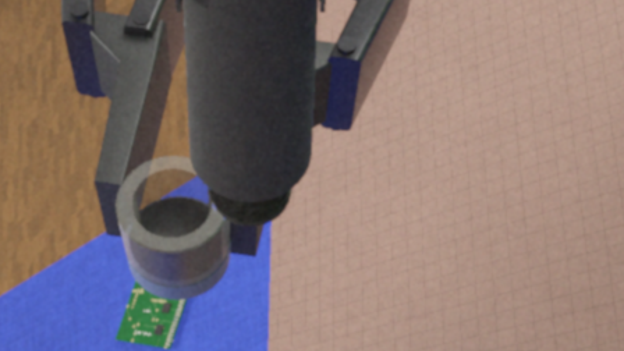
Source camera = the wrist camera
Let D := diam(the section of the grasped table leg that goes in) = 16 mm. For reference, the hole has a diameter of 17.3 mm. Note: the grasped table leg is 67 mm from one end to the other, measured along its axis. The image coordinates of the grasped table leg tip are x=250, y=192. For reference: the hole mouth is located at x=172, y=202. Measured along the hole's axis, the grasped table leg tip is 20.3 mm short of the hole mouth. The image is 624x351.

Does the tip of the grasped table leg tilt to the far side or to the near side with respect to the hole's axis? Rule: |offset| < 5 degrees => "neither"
neither
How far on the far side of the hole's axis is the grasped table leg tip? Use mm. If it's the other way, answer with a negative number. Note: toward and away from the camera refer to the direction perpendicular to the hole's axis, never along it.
-12
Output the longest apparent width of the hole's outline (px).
80
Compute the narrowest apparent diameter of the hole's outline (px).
68
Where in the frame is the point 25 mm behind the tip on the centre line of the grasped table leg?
x=250, y=113
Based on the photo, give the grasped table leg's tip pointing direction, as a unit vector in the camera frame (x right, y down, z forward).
[0.00, 0.39, 0.92]
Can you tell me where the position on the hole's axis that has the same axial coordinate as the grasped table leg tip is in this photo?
x=164, y=147
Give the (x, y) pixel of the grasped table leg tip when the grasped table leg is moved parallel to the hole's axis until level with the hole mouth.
x=250, y=244
